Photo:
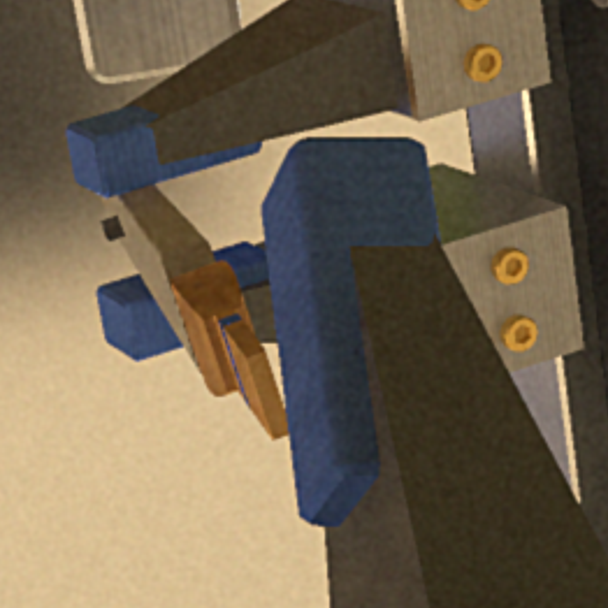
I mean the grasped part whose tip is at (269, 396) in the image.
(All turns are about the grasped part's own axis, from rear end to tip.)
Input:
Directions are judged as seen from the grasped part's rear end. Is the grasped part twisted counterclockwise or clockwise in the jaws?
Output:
Clockwise
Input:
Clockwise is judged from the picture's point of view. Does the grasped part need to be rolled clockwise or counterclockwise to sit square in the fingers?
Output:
Clockwise
